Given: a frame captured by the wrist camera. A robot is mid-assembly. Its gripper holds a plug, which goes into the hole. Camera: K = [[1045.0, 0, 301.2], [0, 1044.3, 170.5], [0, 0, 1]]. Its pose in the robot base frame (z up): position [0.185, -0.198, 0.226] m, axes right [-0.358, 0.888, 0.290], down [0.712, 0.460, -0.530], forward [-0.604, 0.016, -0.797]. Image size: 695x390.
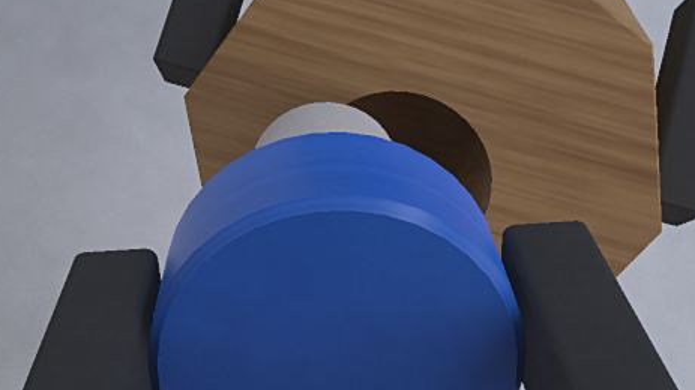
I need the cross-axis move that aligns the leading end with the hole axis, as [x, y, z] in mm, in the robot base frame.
[-0.5, 9.6, 0.9]
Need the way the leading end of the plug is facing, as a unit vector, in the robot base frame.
[-0.84, -0.18, -0.51]
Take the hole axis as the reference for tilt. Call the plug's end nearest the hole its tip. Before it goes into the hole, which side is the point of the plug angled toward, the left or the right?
It's angled toward the left.
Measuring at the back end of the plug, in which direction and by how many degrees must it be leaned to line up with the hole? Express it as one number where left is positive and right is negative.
+10.3°
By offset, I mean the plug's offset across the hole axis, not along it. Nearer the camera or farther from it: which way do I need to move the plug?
Farther from it.
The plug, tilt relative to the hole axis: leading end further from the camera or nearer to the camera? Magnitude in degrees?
Nearer, 0.9°
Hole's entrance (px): (396, 181)
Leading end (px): (324, 170)
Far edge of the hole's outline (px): (370, 261)
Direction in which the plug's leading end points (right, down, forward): [-0.01, -0.41, 0.91]
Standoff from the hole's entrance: 6.1 mm
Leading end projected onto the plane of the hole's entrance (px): (330, 155)
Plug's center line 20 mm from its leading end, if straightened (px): (299, 232)
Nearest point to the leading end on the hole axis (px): (393, 198)
